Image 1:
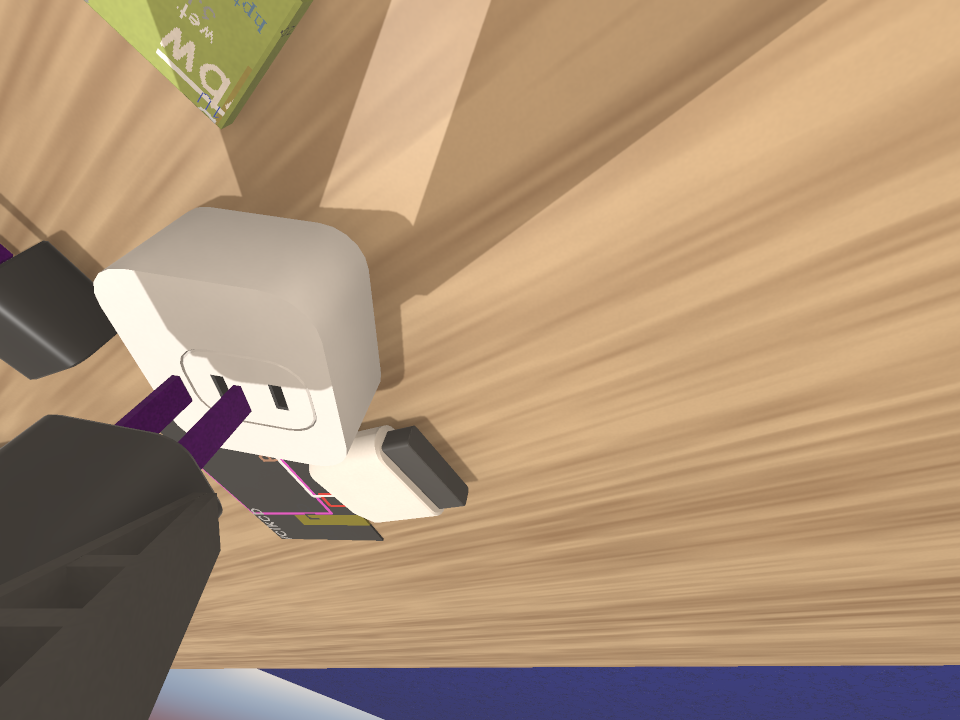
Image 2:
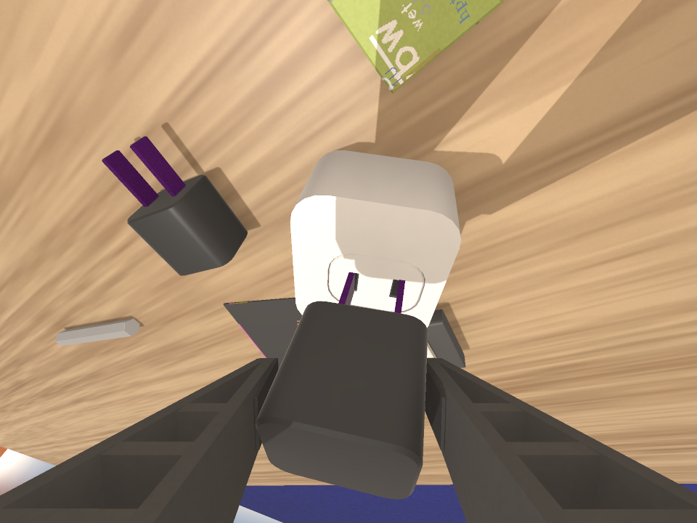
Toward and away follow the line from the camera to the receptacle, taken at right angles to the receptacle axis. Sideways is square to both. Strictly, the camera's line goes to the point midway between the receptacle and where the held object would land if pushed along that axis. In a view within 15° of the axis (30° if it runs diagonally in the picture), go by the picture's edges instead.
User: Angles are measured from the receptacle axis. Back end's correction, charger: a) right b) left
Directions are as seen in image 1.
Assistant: a
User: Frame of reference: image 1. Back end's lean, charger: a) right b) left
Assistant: b
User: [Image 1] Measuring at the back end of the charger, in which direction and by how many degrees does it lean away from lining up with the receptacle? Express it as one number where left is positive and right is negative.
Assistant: +5.2°
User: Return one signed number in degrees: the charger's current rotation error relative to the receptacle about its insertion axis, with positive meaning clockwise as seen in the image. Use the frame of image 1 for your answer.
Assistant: -4.7
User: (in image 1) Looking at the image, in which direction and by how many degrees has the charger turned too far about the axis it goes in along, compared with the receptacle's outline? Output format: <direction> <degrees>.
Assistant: counterclockwise 4.7
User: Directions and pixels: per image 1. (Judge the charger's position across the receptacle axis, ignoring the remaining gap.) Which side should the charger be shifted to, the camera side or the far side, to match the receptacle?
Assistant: The far side, 7.5 mm.
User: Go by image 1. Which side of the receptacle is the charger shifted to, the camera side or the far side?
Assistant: The camera side, 7.5 mm.
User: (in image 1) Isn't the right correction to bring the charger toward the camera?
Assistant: No
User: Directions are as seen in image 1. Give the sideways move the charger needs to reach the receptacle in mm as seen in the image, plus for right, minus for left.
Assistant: +5.5 mm
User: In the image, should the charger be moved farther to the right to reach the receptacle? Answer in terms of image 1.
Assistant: Yes
